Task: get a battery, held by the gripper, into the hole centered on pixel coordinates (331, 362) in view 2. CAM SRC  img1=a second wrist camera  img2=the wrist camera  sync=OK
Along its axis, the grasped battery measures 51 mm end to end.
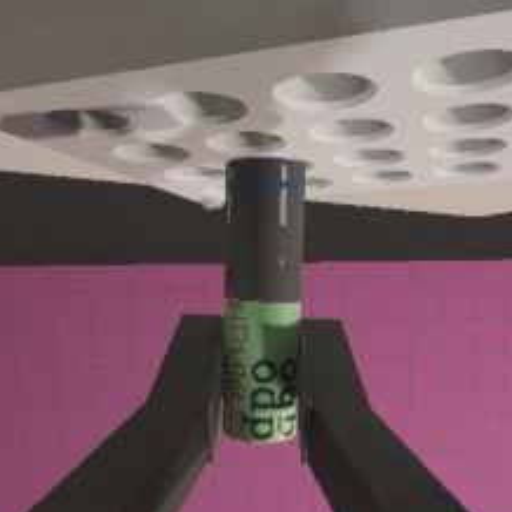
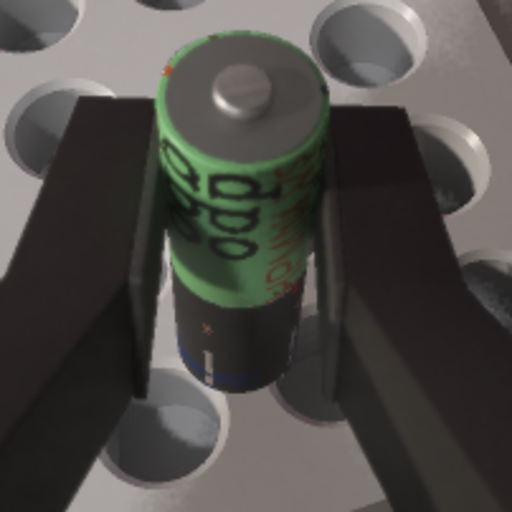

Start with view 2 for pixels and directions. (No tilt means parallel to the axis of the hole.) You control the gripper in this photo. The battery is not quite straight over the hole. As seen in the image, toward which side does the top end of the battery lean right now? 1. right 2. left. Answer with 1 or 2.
1
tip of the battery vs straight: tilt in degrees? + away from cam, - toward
-2°
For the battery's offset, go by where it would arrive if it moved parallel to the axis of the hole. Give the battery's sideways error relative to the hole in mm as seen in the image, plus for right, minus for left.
-11.5 mm
